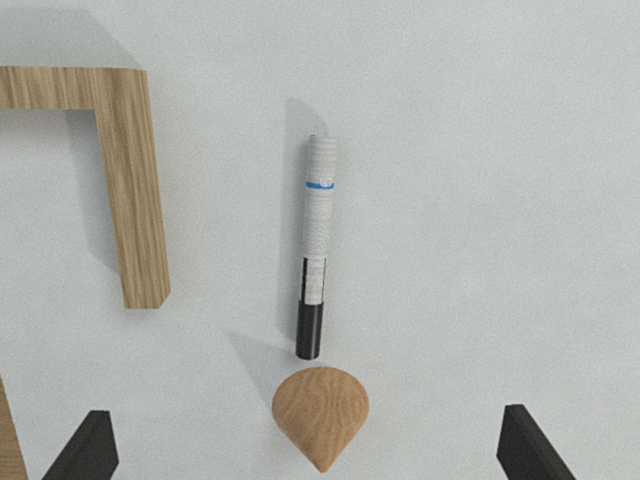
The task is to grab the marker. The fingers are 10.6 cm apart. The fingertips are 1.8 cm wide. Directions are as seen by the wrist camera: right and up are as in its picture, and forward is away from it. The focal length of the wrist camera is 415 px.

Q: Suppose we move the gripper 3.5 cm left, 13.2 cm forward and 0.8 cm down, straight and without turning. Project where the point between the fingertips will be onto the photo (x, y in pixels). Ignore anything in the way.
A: (256, 342)

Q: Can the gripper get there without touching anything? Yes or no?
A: Yes
